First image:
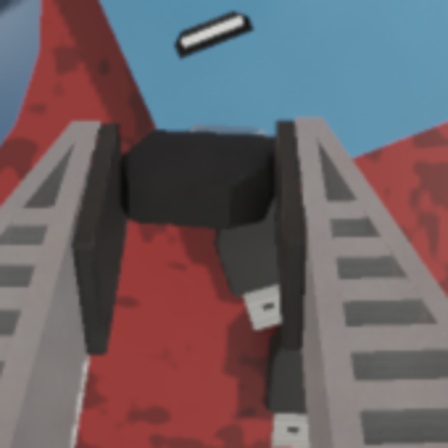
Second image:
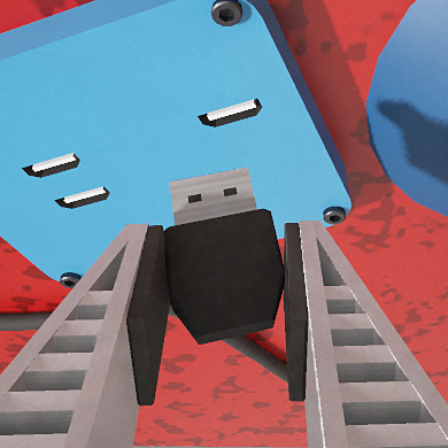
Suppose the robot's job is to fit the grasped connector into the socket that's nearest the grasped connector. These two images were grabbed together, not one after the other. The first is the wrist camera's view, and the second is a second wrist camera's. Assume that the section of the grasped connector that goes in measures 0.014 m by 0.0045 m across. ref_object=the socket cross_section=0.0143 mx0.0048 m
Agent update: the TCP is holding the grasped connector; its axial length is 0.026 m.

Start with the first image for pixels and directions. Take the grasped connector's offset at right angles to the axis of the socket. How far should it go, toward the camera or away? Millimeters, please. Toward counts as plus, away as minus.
+8.0 mm
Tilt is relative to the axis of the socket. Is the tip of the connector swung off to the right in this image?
Yes.
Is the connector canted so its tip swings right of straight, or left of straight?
Right
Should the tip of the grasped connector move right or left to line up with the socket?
left
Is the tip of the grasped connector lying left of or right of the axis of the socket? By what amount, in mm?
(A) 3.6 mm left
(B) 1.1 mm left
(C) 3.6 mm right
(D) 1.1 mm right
C
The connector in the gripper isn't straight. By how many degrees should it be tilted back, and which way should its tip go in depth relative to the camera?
10°, tip toward the camera
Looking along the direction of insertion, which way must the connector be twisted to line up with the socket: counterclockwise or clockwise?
counterclockwise
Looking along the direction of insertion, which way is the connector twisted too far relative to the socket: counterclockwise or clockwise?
clockwise
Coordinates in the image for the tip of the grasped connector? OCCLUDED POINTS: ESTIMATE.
(227, 140)
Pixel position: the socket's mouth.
(212, 33)
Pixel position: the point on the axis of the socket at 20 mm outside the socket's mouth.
(207, 76)
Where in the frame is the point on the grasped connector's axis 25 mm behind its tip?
(181, 200)
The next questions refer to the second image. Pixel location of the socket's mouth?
(231, 114)
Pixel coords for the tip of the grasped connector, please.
(209, 179)
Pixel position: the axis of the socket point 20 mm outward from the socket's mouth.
(228, 187)
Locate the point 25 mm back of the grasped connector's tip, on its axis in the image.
(234, 322)
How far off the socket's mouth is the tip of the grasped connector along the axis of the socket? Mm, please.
24.5 mm
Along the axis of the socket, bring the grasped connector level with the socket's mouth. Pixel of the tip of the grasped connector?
(215, 87)
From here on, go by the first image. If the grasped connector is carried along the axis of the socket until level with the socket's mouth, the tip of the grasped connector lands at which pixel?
(229, 77)
